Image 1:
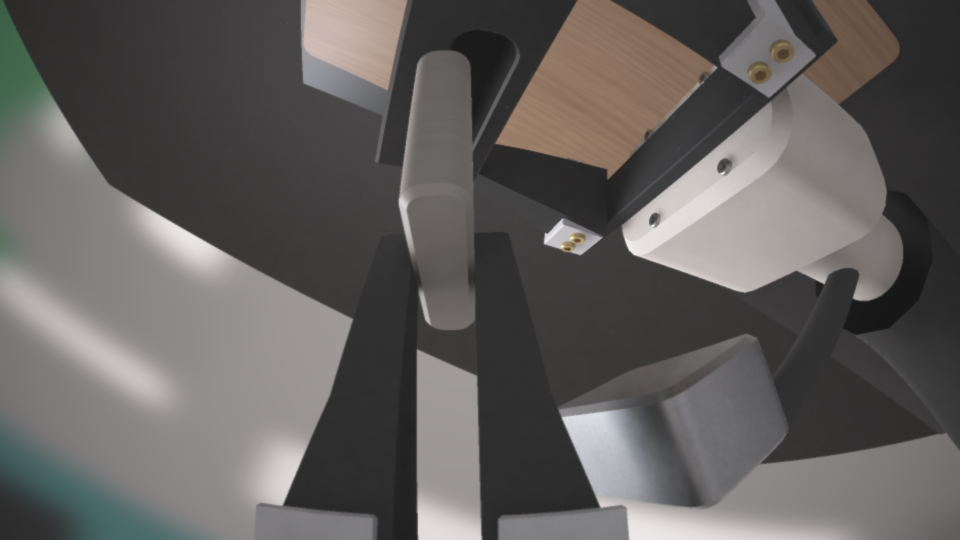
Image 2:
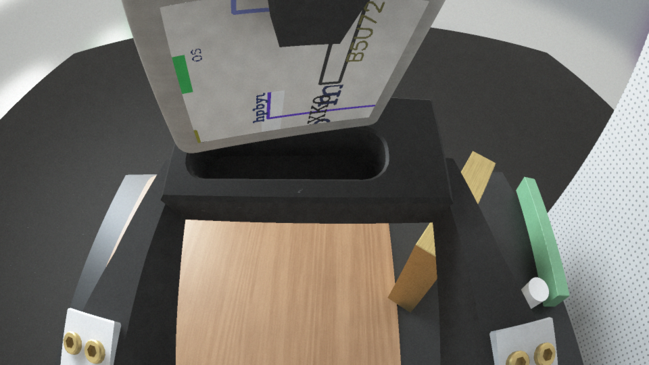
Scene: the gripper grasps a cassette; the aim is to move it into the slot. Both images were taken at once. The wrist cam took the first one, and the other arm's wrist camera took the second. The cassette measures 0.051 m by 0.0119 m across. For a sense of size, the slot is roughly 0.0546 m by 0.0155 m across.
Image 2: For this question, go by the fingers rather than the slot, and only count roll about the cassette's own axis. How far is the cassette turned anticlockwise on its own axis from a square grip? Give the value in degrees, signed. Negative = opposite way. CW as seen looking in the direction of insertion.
0
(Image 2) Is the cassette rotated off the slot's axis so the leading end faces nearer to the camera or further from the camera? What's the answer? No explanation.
further
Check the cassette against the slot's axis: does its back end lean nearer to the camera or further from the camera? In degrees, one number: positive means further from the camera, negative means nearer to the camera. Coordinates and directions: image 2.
-3
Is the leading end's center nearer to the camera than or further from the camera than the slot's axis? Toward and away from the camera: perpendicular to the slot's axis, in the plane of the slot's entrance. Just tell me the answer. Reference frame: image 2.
further
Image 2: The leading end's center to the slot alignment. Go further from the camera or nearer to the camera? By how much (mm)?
nearer, 3 mm
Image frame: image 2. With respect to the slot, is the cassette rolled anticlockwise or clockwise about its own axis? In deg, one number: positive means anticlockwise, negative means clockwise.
17
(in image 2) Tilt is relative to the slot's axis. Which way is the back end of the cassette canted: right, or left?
It's canted right.
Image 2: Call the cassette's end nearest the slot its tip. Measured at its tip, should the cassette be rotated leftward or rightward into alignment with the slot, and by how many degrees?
Rightward, 10°
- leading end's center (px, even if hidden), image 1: [448, 134]
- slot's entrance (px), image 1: [461, 108]
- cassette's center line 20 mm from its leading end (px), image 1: [446, 191]
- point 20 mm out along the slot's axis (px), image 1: [456, 168]
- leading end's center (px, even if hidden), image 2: [280, 119]
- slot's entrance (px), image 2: [283, 151]
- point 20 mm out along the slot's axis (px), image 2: [271, 102]
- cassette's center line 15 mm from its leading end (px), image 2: [285, 76]
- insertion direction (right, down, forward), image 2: [0.00, 0.42, 0.91]
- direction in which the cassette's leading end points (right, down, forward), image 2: [-0.19, 0.40, 0.90]
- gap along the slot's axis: 10 mm
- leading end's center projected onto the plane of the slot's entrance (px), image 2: [285, 141]
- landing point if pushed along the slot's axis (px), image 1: [450, 105]
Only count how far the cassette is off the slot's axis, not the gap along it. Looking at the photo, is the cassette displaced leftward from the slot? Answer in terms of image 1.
Yes
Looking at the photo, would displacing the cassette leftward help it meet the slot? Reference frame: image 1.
No
